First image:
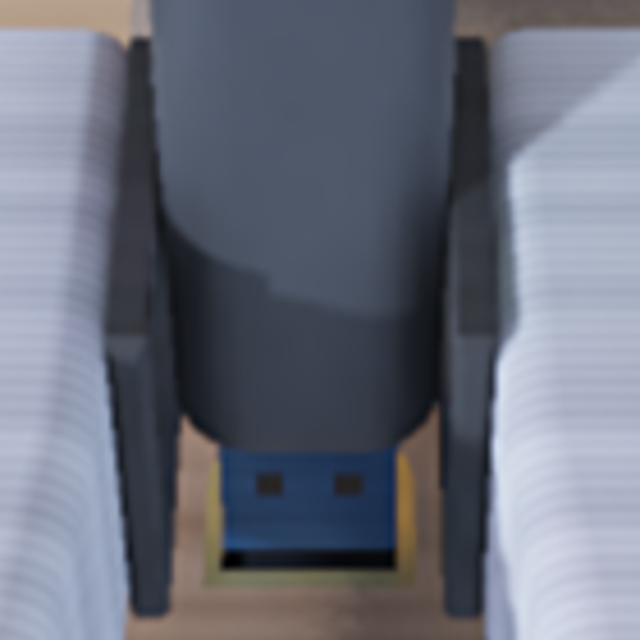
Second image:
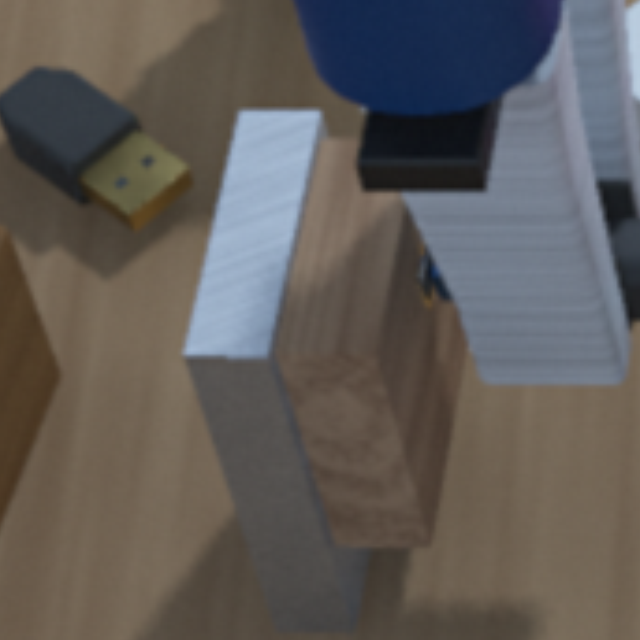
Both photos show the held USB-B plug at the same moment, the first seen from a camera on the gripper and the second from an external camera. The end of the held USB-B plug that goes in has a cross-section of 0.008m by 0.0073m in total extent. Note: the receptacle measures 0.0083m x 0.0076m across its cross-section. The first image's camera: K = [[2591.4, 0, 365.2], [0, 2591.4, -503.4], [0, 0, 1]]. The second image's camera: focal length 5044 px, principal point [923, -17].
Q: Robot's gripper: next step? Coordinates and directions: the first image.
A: It's lined up and straight, so slide it straight in.
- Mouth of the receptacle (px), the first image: [310, 495]
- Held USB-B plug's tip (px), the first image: [310, 478]
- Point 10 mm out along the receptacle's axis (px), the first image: [308, 375]
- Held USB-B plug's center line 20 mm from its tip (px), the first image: [307, 221]
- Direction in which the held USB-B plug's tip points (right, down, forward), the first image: [-0.01, 0.78, 0.62]
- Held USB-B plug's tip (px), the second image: [439, 269]
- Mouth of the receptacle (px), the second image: [428, 269]
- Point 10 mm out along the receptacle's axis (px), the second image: [500, 269]
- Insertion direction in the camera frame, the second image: [-0.99, 0.00, 0.13]
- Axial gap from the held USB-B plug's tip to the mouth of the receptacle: 1.6 mm
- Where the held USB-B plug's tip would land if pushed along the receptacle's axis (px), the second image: [428, 269]
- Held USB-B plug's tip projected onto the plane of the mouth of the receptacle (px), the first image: [311, 497]
